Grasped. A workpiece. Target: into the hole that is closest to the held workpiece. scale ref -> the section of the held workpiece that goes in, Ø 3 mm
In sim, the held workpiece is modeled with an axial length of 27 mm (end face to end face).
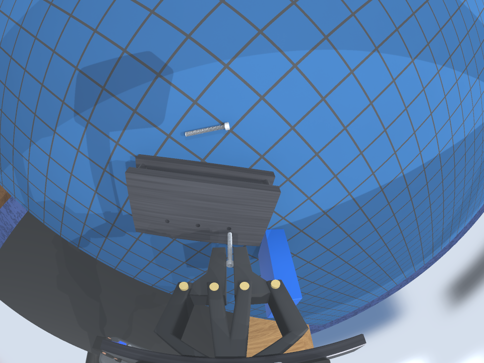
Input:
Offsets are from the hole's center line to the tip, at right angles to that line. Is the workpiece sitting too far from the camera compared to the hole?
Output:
Yes

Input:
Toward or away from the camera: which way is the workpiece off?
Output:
Away from the camera

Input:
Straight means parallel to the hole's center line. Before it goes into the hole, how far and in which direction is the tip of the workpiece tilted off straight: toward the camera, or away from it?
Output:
4° away from the camera
